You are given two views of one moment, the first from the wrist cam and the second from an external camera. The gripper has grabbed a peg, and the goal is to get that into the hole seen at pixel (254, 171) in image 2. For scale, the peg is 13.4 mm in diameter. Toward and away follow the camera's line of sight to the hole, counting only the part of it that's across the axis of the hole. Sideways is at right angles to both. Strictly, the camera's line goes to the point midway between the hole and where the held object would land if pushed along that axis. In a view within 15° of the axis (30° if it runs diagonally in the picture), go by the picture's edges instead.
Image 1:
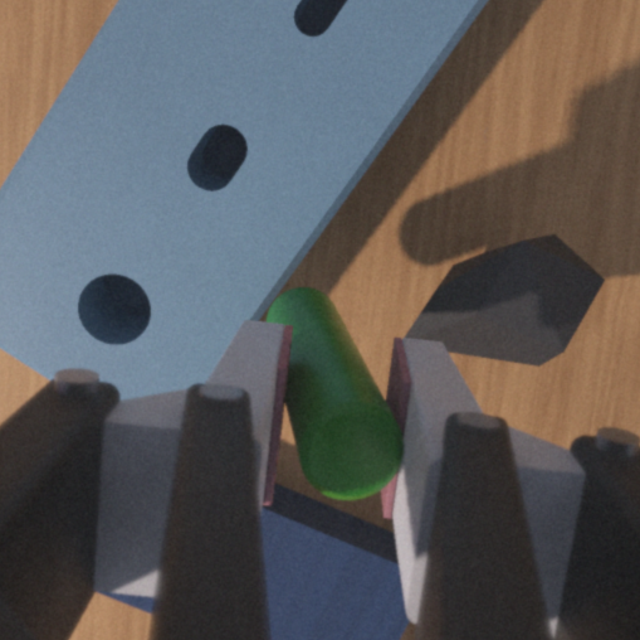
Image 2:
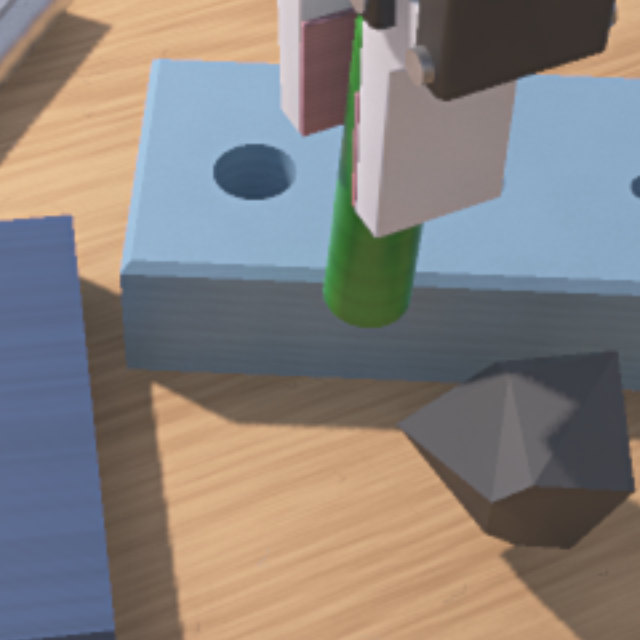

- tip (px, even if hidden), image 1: [302, 320]
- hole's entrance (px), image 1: [114, 309]
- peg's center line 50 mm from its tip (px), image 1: [341, 424]
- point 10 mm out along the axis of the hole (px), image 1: [101, 324]
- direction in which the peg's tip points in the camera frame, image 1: [-0.14, -0.26, 0.96]
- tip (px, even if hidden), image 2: [366, 297]
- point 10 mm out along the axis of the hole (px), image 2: [254, 124]
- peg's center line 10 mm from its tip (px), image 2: [372, 256]
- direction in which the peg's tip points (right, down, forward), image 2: [-0.09, 0.59, 0.81]
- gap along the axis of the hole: 1.8 mm
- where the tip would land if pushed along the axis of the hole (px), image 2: [366, 305]
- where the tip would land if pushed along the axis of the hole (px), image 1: [302, 318]
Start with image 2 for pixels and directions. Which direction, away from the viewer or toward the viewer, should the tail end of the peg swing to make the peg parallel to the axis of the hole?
away
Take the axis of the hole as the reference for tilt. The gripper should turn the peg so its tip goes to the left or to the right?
So the tip goes to the right.
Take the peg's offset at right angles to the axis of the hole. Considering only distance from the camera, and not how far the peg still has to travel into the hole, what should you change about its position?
Move it farther from the camera
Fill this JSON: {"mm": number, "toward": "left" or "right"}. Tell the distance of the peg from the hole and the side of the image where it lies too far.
{"mm": 17.7, "toward": "right"}
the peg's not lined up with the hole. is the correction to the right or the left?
to the left
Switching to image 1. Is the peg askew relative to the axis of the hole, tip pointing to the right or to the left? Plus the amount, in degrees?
left, 8°
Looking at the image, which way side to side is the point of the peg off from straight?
Left
